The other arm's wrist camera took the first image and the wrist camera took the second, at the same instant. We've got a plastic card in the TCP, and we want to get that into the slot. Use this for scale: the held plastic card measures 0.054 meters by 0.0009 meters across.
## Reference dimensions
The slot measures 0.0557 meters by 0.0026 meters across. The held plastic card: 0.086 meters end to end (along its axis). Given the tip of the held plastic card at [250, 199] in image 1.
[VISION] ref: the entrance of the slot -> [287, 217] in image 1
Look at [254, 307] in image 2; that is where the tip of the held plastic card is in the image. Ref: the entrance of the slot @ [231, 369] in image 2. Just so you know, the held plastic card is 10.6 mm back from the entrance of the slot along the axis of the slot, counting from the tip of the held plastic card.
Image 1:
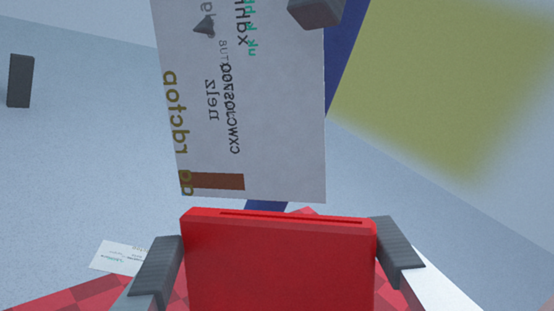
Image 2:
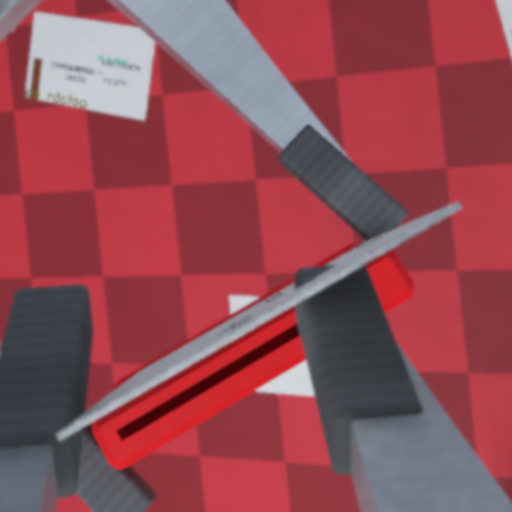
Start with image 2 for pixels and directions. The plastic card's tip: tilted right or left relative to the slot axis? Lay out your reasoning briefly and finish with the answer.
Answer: Tip at [254, 307]
50 mm back along its center line: [258, 312]
If it were straight, that would be at [269, 336]
The difference has a component of 10.8 px left
At about 6.48 px/mm, that's 10.8 / 6.48 = 1.7 mm
Its back end leans asin(1.7 / 50) = 2° that way, so its tip points right
Answer: right
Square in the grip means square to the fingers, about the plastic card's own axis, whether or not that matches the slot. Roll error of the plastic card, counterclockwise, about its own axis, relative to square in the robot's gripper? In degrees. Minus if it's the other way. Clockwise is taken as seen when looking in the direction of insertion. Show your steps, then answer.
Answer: Across its tip, its midline runs from [146, 370] to [360, 246]
Square in the fingers, that would run from [132, 316] to [377, 298]
So it's rolled about 25° counterclockwise
Answer: +25
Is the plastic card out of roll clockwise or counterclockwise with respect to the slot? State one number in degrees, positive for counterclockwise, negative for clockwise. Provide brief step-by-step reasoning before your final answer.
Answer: Across its tip, its midline runs from [146, 370] to [360, 246]
Matched to the slot, that would run from [146, 371] to [359, 245]
So it's rolled about 1° clockwise
Answer: -1
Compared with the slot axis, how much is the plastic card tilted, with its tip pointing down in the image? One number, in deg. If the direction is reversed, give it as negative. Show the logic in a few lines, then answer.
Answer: Tip at [254, 307]
50 mm back along its center line: [258, 312]
If it were straight, that would be at [269, 336]
The difference has a component of 23.7 px up in the image
At about 6.67 px/mm, that's 23.7 / 6.67 = 3.6 mm
Its back end leans asin(3.6 / 50) = 4° that way, so its tip points down in the image
Answer: +4
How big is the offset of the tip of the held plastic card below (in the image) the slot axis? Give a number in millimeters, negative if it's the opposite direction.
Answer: -13.9
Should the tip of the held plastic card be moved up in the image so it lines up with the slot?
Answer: no
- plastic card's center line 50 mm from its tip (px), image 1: [235, 52]
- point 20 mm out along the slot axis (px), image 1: [285, 167]
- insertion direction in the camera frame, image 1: [0.04, 0.97, 0.23]
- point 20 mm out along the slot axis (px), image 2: [233, 385]
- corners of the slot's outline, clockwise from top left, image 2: [115, 430], [338, 298], [344, 309], [121, 441]
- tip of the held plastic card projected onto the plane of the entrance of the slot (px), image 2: [252, 303]
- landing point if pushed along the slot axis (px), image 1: [251, 226]
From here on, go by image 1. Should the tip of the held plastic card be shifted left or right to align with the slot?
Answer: right
